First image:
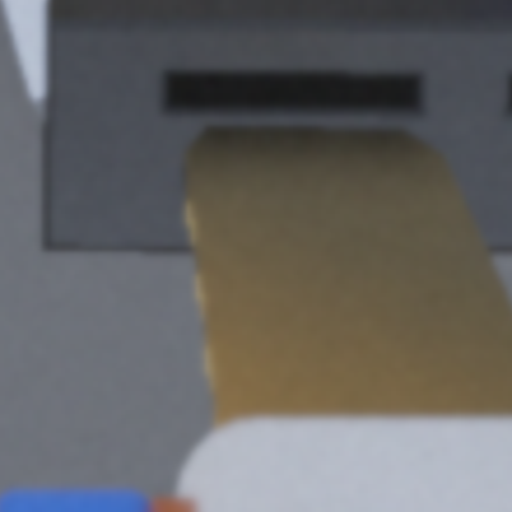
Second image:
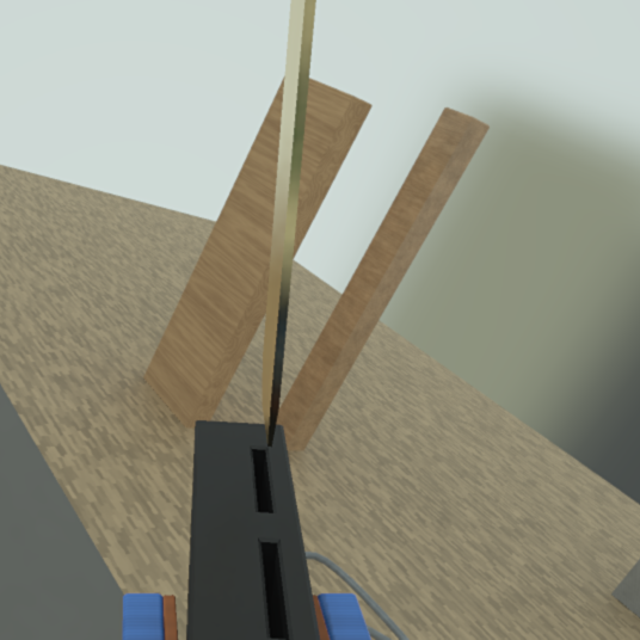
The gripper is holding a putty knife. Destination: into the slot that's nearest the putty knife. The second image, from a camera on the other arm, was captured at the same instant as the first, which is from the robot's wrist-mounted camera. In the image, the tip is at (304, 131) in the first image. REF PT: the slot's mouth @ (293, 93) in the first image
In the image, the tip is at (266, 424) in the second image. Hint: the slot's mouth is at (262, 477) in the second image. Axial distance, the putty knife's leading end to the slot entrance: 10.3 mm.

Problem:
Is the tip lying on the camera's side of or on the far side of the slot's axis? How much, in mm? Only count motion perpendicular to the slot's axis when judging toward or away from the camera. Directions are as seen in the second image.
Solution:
0 mm
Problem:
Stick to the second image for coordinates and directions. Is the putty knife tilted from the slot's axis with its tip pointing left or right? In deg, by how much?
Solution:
0°
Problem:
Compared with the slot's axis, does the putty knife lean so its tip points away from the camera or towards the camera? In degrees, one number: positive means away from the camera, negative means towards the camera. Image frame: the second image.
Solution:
0
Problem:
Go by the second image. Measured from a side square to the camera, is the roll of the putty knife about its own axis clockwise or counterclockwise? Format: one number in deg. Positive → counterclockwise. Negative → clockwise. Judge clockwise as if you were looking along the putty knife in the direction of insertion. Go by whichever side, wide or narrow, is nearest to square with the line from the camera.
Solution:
6
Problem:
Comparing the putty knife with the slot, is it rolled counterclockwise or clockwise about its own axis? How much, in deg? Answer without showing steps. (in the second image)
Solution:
0°
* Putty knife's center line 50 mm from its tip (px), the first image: (380, 392)
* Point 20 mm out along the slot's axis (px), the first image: (315, 171)
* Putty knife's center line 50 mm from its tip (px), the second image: (293, 111)
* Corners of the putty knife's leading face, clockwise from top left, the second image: (261, 403), (265, 403), (271, 446), (267, 446)
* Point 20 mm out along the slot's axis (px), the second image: (271, 371)
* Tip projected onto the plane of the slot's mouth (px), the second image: (262, 477)
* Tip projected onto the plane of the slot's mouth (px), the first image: (293, 93)
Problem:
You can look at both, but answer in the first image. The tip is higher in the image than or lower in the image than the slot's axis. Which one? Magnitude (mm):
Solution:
0 mm
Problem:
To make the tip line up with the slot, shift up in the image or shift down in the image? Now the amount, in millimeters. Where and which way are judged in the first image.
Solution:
0 mm
